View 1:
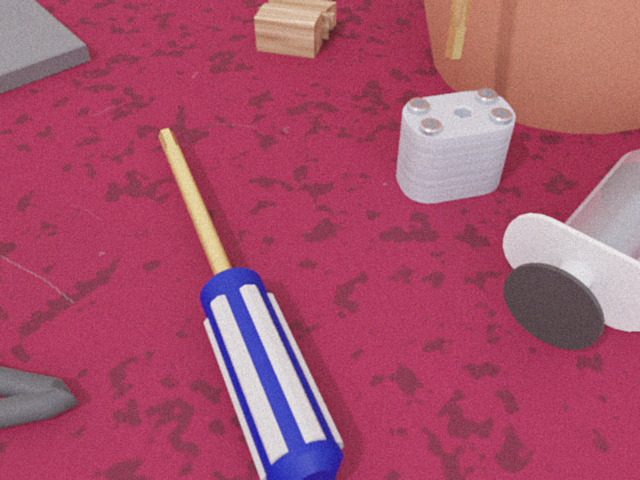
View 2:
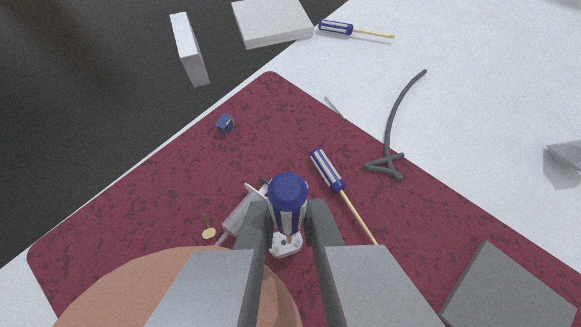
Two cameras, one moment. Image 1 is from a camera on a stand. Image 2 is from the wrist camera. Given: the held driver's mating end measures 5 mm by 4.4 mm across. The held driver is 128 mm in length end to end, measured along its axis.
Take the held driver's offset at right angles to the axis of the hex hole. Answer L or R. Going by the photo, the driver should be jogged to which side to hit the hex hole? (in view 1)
R
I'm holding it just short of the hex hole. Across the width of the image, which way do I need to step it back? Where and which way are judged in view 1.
To the right.
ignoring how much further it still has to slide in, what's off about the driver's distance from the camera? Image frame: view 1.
it's too far
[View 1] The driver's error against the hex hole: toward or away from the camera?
Away
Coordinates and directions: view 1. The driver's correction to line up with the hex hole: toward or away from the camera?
Toward
